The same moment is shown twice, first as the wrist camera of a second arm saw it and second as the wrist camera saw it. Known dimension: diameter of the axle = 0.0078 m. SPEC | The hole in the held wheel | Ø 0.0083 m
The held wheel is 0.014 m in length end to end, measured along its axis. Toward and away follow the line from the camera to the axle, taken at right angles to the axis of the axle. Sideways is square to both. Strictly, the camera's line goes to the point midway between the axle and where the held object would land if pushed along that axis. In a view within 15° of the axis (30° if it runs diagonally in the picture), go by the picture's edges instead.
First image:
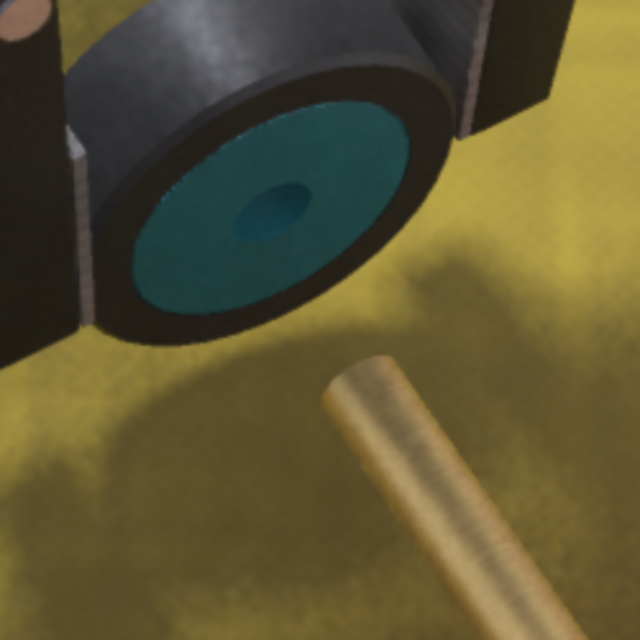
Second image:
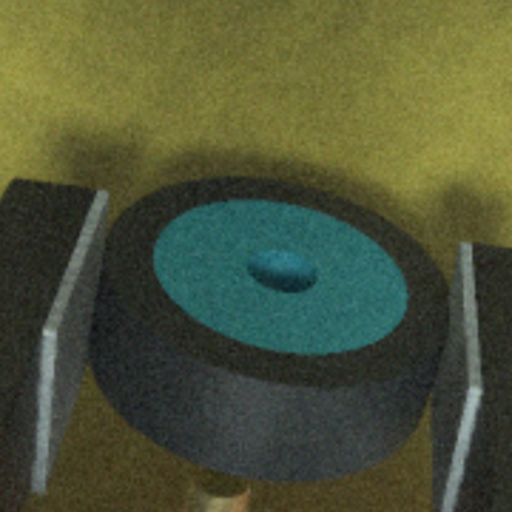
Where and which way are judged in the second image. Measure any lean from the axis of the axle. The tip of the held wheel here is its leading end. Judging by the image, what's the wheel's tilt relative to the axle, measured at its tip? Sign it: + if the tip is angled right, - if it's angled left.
-2°

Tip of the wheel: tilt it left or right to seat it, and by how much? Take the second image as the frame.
Right by 2°

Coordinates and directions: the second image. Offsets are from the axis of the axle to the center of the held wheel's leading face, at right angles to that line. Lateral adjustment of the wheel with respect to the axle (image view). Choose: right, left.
Left

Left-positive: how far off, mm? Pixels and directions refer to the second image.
-2.0 mm

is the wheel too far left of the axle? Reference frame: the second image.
no

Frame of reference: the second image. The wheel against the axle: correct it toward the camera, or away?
away

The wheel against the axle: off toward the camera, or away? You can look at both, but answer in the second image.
toward the camera

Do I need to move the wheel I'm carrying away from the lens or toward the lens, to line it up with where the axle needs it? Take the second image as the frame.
I need to move it away from the lens.
